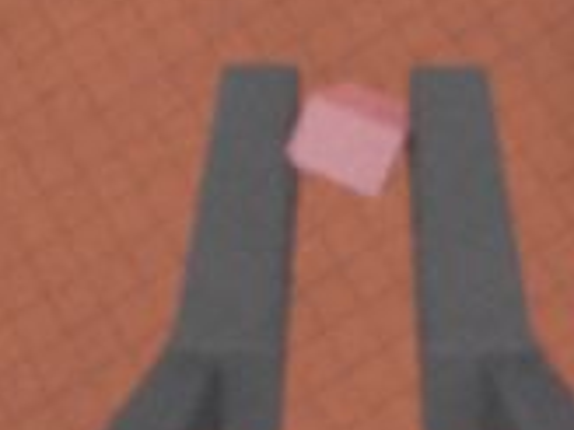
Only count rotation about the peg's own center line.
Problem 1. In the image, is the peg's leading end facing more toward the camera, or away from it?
away

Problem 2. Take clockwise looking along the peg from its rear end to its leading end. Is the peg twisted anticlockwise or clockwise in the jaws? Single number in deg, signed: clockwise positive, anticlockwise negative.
21.7

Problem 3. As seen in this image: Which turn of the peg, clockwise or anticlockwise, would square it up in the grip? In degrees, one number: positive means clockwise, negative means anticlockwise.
-21.7
